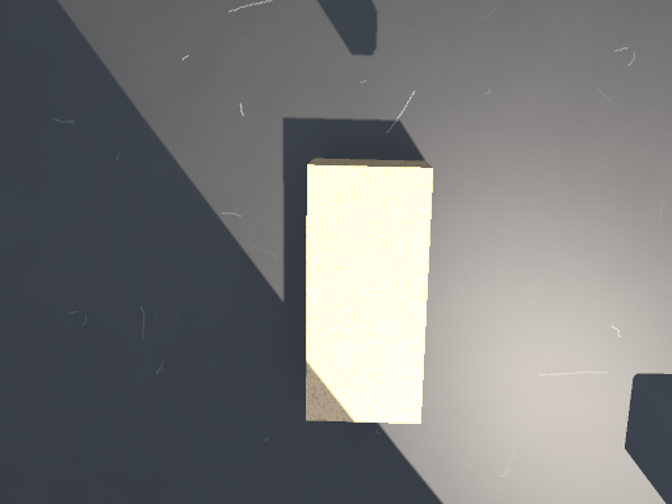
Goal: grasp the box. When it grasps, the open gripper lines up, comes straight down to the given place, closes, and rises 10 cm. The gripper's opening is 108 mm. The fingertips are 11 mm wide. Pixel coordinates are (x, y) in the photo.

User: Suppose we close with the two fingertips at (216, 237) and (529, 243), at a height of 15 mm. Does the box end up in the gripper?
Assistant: Yes.
